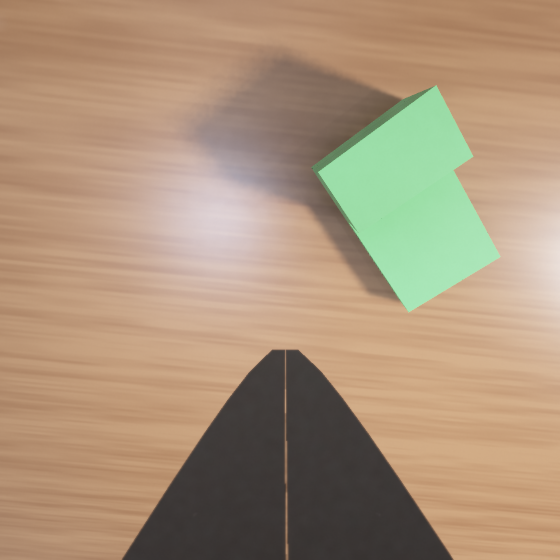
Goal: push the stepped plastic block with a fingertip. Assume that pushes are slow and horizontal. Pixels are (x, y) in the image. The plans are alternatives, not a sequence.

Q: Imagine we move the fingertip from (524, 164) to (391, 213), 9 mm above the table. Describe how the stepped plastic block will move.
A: It slides, and turns clockwise by about 30° (seen from above).

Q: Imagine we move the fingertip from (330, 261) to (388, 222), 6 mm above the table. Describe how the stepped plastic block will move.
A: It slides, and turns counterclockwise by about 20° (seen from above).

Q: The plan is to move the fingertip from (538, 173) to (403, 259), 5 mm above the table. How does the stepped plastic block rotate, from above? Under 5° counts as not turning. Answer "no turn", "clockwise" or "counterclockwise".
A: clockwise
